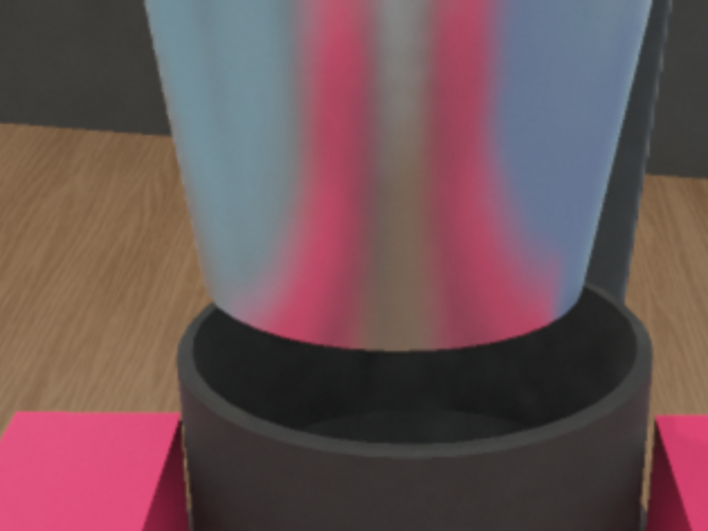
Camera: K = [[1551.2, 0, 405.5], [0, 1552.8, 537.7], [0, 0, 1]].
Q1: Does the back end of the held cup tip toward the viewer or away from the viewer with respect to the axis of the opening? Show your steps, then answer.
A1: Leading end at (392, 275)
20 mm back along its center line: (397, 16)
If it were straight, that would be at (388, 18)
The difference has a component of 2.5 px away from the viewer
At about 3.43 px/mm, that's 2.5 / 3.43 = 0.7 mm
Its back end leans asin(0.7 / 20) = 2° that way, so its leading end points toward the viewer
Final answer: Away
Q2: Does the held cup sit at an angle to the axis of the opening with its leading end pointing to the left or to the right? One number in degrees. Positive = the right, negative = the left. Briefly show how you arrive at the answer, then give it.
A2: Leading end at (392, 275)
20 mm back along its center line: (397, 16)
If it were straight, that would be at (388, 18)
The difference has a component of 8.5 px to the right
At about 13.68 px/mm, that's 8.5 / 13.68 = 0.6 mm
Its back end leans asin(0.6 / 20) = 2° that way, so its leading end points to the left
Final answer: -2
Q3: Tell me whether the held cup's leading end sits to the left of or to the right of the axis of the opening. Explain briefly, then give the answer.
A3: Leading end at (392, 275), opening at (414, 337)
Gap along the axis ≈ 6.5 mm
Pushed straight in, it lands at (393, 349)
Its miss has a component of 20.7 px to the left
Scale that way ≈ 12.1 px/mm
Offset = 20.7 / 12.1 = 1.7 mm
Final answer: Left
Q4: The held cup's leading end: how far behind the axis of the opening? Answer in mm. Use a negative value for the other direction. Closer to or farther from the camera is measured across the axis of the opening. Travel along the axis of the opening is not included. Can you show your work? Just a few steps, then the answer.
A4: Leading end at (392, 275), opening at (414, 337)
Gap along the axis ≈ 6.5 mm
Pushed straight in, it lands at (393, 349)
Its miss has a component of 12.2 px toward the viewer
Scale that way ≈ 5.18 px/mm
Offset = 12.2 / 5.18 = 2.4 mm
Final answer: -2.4
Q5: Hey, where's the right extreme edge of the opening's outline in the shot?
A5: (635, 334)
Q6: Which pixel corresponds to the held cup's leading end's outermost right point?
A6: (580, 278)
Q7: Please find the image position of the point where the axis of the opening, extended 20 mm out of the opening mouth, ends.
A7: (412, 97)
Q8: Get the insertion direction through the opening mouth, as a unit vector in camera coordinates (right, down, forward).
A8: [0.01, 0.85, 0.53]
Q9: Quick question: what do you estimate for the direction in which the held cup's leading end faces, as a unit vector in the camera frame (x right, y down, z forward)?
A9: [-0.02, 0.86, 0.50]
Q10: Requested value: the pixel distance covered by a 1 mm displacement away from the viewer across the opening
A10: 5.1
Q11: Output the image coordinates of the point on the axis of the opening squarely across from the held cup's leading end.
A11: (413, 264)
